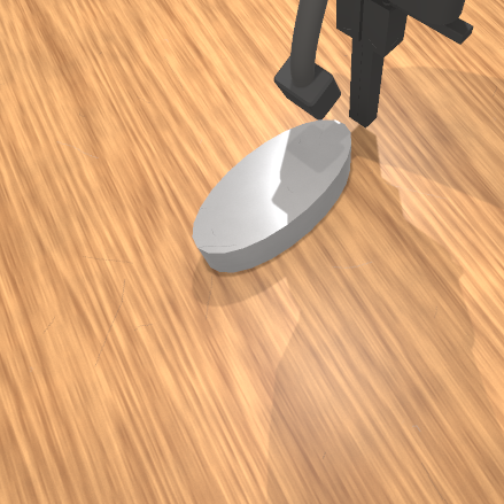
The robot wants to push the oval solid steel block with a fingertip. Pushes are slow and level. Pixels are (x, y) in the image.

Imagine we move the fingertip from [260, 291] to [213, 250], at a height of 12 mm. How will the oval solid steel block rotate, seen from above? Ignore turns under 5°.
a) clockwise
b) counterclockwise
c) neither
a
